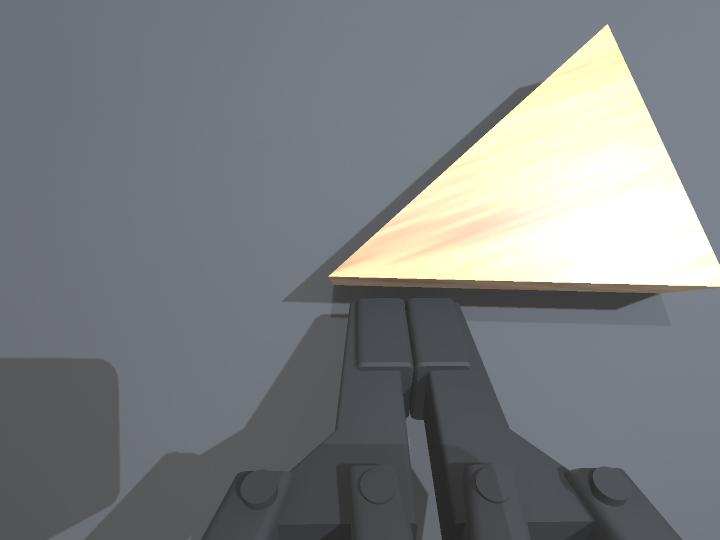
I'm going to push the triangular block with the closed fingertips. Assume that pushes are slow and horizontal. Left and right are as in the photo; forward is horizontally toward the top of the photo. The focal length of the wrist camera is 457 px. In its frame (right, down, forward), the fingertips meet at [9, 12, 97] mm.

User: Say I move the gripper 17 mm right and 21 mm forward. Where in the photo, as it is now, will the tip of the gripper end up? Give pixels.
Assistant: [481, 229]

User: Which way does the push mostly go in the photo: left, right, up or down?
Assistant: up

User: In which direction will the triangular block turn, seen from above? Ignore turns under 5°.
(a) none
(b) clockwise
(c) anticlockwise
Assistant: b
